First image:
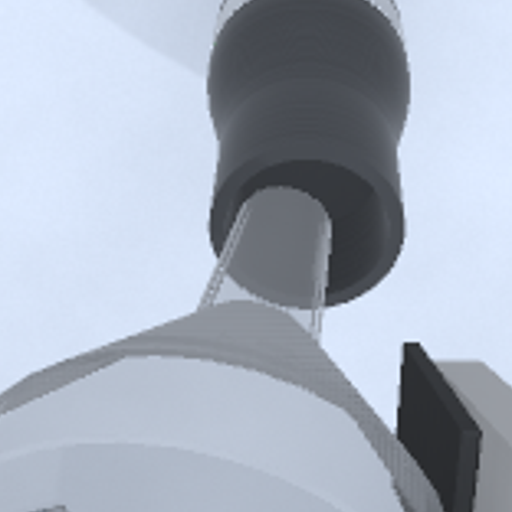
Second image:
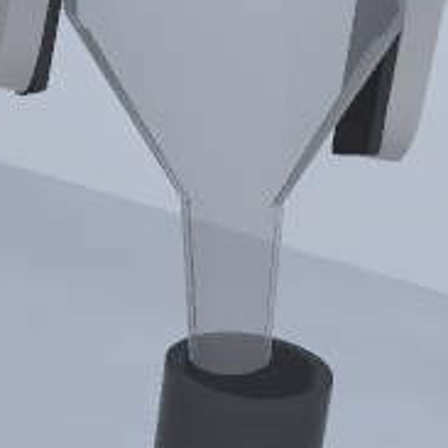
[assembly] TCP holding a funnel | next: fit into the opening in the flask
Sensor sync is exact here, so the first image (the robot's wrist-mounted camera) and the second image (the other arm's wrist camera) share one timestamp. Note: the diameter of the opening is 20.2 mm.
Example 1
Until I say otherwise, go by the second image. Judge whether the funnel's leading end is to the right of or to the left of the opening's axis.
Left
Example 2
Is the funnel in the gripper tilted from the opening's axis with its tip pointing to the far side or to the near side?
Far side
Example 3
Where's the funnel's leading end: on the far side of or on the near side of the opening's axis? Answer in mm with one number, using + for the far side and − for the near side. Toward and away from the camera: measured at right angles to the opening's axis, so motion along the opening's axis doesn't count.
0
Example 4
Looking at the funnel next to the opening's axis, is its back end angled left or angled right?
Left
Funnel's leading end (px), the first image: [284, 226]
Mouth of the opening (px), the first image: [306, 230]
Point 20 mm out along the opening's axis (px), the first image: [304, 328]
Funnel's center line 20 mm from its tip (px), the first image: [257, 326]
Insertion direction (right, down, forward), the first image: [0.13, -0.59, 0.80]
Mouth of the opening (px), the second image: [249, 367]
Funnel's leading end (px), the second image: [229, 356]
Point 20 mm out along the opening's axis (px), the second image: [267, 237]
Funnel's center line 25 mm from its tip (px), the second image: [232, 194]
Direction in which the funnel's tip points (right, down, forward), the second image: [-0.02, 0.92, 0.39]
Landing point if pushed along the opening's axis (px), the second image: [228, 363]
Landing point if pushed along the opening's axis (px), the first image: [284, 221]
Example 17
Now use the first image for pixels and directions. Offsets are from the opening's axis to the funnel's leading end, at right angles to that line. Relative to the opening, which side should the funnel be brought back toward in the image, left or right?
Right
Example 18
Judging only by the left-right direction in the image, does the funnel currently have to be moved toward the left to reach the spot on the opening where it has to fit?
No
